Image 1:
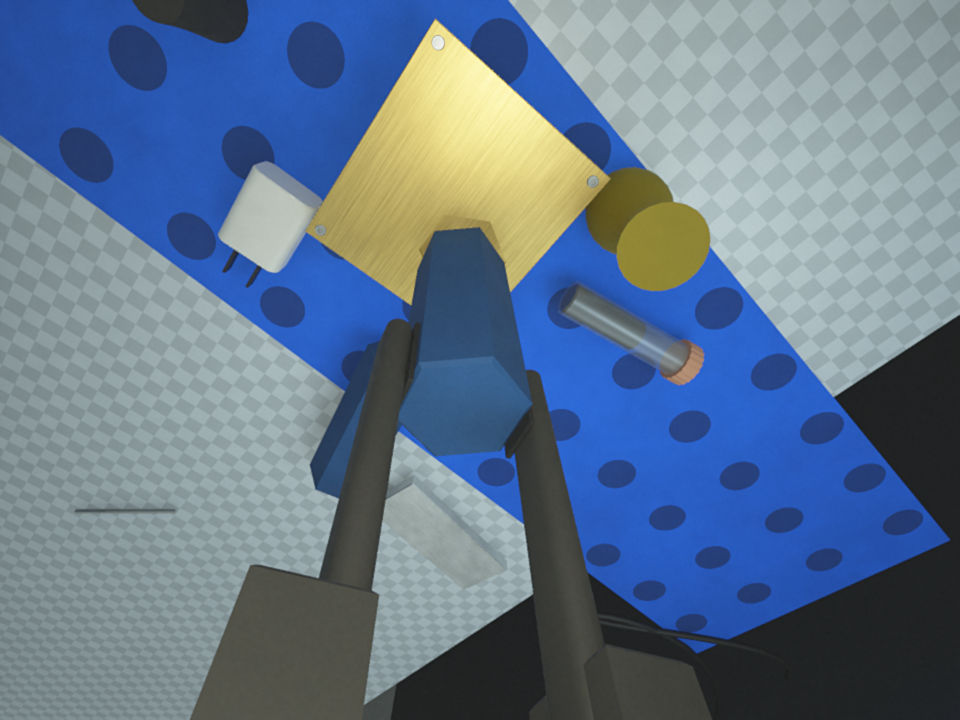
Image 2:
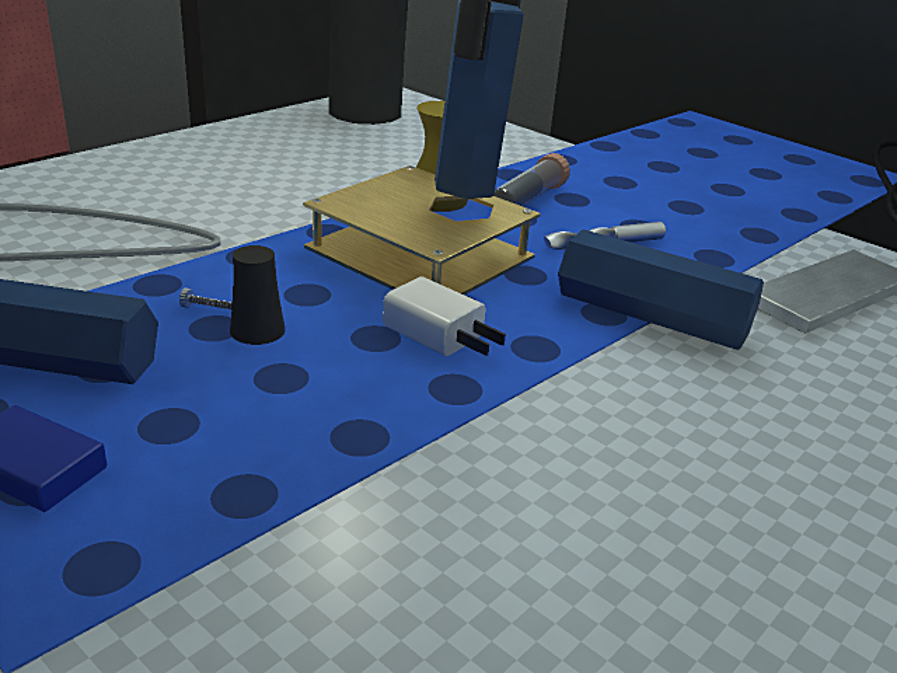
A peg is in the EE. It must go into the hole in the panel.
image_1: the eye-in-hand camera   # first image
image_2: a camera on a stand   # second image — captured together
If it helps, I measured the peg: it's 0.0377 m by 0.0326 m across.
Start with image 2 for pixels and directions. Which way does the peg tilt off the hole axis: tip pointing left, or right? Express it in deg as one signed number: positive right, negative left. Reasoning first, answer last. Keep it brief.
Tip at (463, 189)
50 mm back along its center line: (476, 100)
If it were straight, that would be at (470, 101)
The difference has a component of 6.0 px right
At about 1.86 px/mm, that's 6.0 / 1.86 = 3.2 mm
Its tail end leans asin(3.2 / 50) = 4° that way, so its tip points left
So: -4

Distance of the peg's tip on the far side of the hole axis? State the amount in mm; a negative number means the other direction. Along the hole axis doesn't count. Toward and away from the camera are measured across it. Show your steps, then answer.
Image 2: tip at (463, 189), hole at (461, 207)
Image 1: tip at (460, 264), hole at (462, 256)
Let g be the gap along the axis, d the offset away from image 2's camera, and s the offset to the right in image 2
s ≈ 0.2 mm
In image 2 it looks 10.3 mm out along the axis: 0.92 g + 0.39 d = 10.3
In image 1 it looks -0.1 mm across the axis (right is positive): 0.98 d + 0.19 s = -0.1
Solving: g = 11.3 mm, d = -0.1 mm
So: -0.1

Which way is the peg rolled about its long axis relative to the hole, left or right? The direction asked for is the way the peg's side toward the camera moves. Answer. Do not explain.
Right

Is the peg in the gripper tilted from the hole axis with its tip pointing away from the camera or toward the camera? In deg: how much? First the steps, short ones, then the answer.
If it were straight, the peg would be seen about 68° from end-on
It's seen about 72° from end-on
Its tail end leans 72 - 68 = 4° away from the camera, so its tip points toward the camera
So: 4° toward
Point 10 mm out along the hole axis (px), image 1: (461, 263)
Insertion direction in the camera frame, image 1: [0.04, -0.49, 0.87]
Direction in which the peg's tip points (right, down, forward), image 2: [-0.13, 0.88, 0.45]
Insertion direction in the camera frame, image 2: [-0.07, 0.85, 0.52]
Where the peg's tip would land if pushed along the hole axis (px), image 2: (462, 207)
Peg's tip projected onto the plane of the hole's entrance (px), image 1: (462, 256)
